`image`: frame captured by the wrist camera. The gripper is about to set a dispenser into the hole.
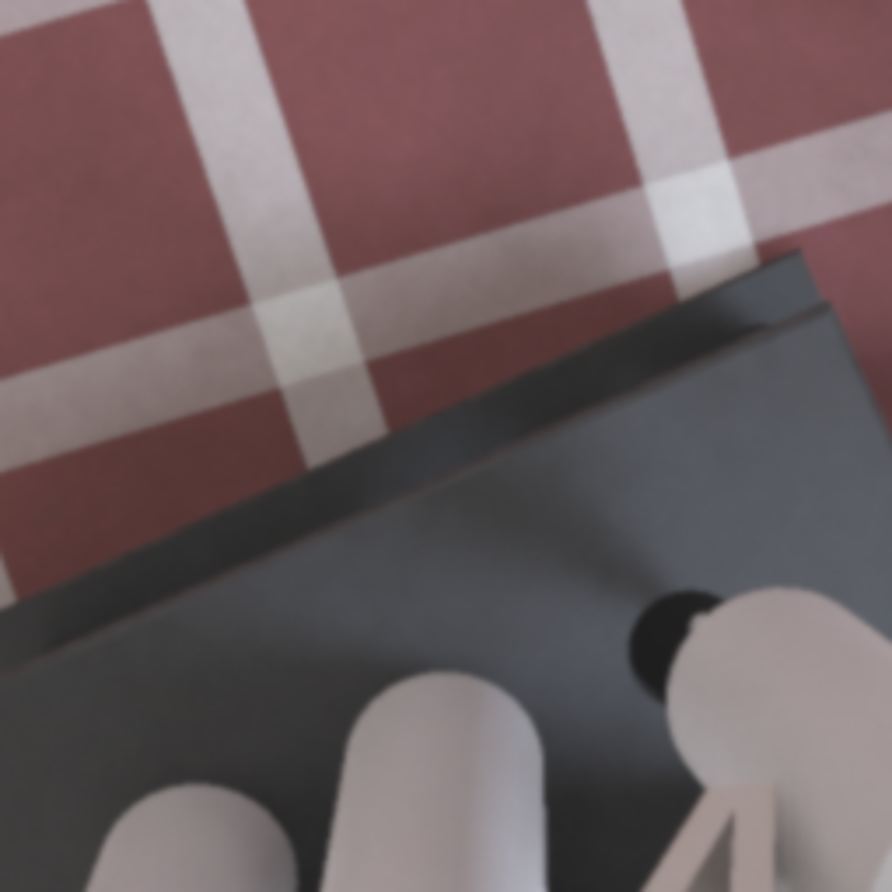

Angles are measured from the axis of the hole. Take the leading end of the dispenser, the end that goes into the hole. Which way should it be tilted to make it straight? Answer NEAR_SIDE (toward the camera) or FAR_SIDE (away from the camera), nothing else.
NEAR_SIDE

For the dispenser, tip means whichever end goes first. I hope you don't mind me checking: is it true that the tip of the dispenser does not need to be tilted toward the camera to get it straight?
No

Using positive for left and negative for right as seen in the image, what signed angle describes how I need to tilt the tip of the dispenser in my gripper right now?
-8°

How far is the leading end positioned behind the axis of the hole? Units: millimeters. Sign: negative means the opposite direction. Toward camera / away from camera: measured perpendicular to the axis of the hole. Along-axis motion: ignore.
-2.2

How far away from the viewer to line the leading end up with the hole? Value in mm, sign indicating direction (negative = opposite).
2.2

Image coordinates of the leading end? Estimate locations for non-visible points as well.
(702, 625)

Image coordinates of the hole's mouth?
(689, 650)

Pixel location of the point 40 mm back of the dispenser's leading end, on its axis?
(851, 768)

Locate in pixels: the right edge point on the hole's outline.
(751, 637)

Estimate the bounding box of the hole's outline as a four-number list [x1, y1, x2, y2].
[627, 590, 752, 710]

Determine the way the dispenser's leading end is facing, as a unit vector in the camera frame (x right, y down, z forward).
[-0.22, -0.14, 0.97]

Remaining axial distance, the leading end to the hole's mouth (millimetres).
3.0 mm

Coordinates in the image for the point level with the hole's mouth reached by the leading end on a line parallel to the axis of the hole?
(699, 613)
